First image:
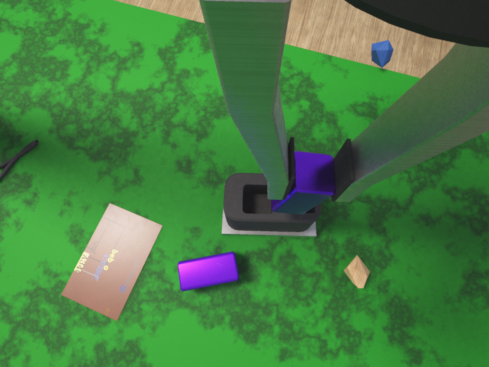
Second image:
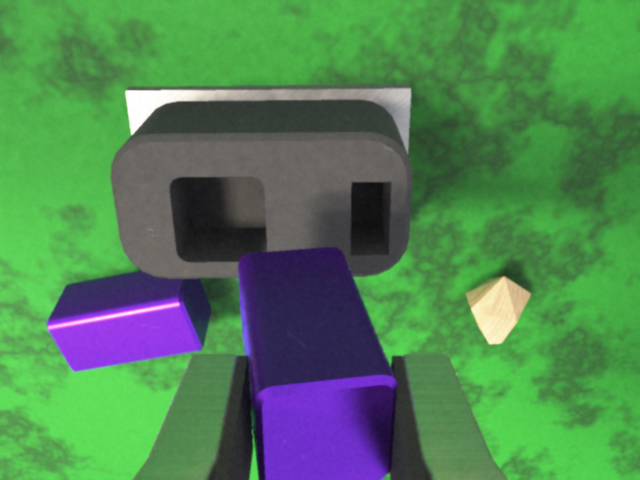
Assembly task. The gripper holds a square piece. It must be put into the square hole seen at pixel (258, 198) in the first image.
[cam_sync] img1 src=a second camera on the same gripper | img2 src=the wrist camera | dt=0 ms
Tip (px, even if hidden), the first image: [287, 197]
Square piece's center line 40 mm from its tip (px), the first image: [310, 176]
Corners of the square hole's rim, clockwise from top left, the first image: [243, 184], [273, 185], [273, 214], [242, 213]
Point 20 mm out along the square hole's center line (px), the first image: [259, 189]
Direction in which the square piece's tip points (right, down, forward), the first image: [-0.17, 0.32, 0.93]
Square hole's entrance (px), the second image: [219, 220]
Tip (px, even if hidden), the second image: [291, 293]
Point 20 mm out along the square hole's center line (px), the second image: [207, 256]
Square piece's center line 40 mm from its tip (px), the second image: [321, 415]
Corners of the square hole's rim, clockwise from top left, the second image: [167, 177], [263, 176], [267, 261], [177, 262]
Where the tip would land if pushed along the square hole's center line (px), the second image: [295, 243]
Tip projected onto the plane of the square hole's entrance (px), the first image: [283, 208]
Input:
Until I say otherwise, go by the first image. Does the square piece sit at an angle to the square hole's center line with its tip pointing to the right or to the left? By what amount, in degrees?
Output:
Left, 9.8°
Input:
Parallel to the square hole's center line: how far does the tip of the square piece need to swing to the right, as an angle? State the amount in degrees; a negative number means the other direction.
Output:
9.8
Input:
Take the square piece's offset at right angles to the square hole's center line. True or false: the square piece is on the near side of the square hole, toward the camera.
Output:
True
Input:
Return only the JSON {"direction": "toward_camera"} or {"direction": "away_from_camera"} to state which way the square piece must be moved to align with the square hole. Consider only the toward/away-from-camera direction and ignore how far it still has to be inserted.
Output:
{"direction": "away_from_camera"}
